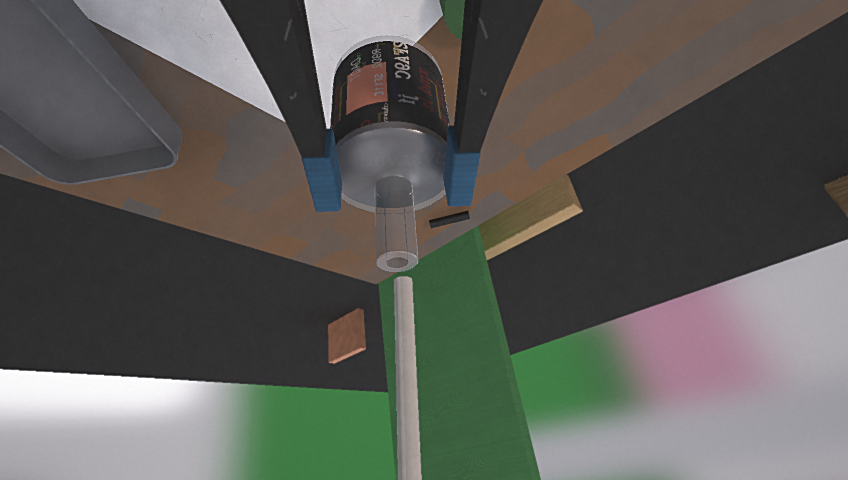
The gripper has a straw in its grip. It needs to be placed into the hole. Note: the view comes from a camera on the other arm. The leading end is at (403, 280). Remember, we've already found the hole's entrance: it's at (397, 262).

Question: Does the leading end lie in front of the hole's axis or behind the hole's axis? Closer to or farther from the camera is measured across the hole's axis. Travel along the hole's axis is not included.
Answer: behind

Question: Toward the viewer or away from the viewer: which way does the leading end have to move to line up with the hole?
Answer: toward

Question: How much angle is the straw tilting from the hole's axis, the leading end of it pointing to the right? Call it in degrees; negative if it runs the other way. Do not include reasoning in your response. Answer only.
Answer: 1

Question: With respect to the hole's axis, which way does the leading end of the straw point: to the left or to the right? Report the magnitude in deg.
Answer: 1° right
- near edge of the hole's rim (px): (396, 257)
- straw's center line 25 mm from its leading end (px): (405, 356)
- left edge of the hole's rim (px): (386, 263)
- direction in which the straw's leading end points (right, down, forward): [-0.06, -0.86, 0.52]

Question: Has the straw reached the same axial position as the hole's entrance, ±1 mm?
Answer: no
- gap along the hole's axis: 0.4 cm
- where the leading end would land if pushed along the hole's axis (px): (402, 269)
